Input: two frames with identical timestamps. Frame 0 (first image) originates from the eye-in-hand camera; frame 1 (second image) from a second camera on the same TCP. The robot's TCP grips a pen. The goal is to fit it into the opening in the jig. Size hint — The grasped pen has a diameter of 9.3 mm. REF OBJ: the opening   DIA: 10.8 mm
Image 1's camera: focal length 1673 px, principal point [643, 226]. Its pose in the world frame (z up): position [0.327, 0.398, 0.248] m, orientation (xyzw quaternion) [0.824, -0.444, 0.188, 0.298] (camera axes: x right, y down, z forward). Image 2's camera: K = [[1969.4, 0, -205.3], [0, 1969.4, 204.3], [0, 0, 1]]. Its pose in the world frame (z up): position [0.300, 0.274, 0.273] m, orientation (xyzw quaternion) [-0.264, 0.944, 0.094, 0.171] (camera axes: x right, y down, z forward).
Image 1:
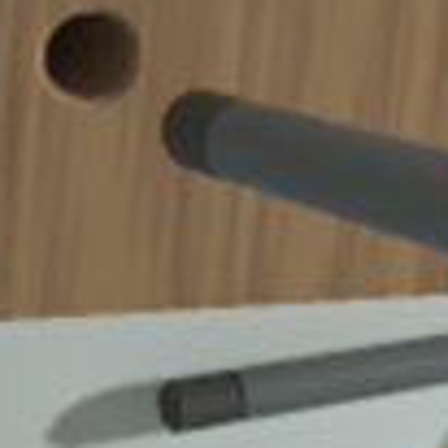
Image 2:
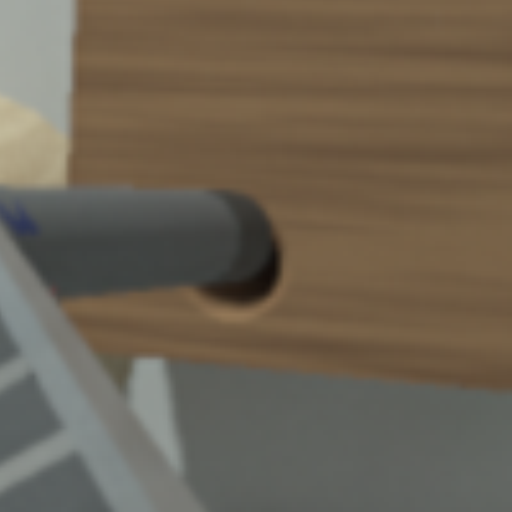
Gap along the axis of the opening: 20.1 mm
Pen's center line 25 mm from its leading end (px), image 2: [143, 239]
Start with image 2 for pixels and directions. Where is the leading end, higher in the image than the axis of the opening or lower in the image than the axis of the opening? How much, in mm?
5.4 mm higher
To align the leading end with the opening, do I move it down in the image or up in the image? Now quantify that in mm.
5.4 mm down
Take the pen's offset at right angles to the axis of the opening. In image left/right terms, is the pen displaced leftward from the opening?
No
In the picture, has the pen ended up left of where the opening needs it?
No
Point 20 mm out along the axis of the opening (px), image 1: [149, 102]
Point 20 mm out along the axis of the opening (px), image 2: [199, 287]
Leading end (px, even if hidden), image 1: [195, 128]
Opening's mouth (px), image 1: [90, 57]
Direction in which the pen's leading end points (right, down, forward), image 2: [0.51, 0.00, 0.86]
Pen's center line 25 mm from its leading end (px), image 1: [306, 160]
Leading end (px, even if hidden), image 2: [230, 235]
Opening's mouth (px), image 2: [232, 264]
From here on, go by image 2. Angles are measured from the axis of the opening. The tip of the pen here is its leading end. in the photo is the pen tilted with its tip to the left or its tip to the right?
right
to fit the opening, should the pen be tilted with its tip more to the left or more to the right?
left
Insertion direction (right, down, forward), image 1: [-0.57, -0.32, 0.75]
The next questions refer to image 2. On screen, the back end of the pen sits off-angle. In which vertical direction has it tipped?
Up
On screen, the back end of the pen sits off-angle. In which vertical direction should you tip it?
Down
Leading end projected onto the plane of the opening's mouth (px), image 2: [261, 217]
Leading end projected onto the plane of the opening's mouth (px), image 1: [133, 82]
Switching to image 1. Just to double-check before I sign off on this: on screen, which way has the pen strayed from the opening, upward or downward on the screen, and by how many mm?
Downward, 4.0 mm
